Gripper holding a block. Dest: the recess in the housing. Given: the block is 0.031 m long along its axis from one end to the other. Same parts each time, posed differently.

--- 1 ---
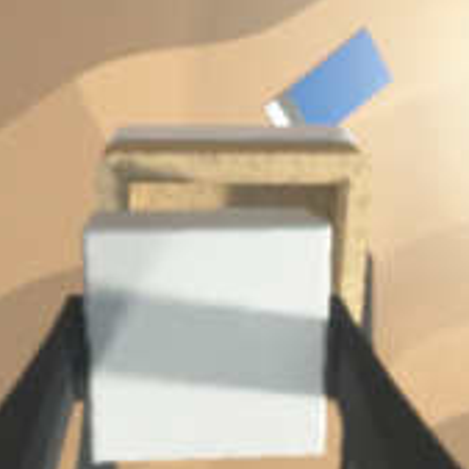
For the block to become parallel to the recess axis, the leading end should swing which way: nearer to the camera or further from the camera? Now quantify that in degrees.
Nearer, 12°
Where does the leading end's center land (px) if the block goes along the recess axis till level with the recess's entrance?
[200, 284]

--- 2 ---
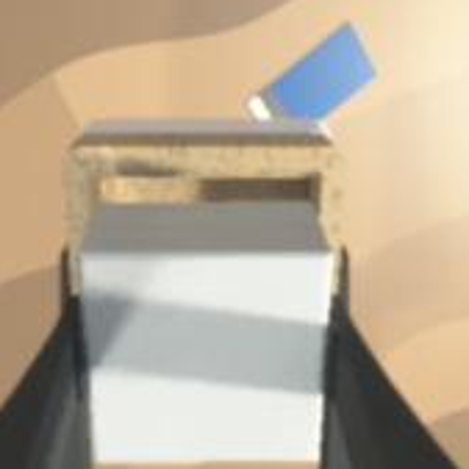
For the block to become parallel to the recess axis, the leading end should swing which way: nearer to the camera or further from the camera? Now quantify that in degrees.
0°
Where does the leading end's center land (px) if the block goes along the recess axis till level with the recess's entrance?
[204, 279]

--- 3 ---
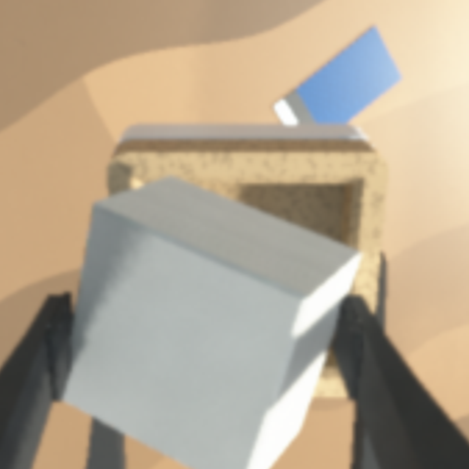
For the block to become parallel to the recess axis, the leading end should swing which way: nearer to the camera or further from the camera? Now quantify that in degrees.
Nearer, 8°
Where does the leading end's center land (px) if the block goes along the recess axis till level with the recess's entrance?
[235, 281]
